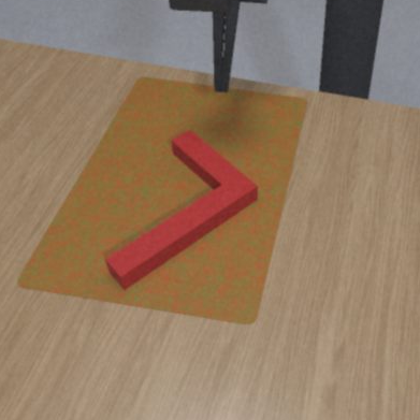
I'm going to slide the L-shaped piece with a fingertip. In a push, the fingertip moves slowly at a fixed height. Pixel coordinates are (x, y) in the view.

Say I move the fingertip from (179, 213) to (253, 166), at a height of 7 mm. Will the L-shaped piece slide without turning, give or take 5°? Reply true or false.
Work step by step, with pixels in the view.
In the view, it goes mostly right.
The center of mass is at (194, 202).
The push's line passes through the center of mass.
Pushing right, through the center of mass, slides it with almost no turn.
Answer: true
